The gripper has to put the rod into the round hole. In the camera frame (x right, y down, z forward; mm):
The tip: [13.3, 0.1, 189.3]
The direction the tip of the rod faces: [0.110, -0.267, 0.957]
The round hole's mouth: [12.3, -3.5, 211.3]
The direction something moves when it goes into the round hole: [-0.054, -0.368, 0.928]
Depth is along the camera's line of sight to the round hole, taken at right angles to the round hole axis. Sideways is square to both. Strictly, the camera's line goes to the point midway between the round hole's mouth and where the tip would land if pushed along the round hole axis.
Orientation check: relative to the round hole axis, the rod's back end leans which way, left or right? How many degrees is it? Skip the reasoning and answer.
left, 7 degrees

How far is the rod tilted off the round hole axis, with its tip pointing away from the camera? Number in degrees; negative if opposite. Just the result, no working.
9

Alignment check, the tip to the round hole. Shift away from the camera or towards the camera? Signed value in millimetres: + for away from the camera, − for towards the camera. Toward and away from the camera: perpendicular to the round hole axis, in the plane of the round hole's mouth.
4.5
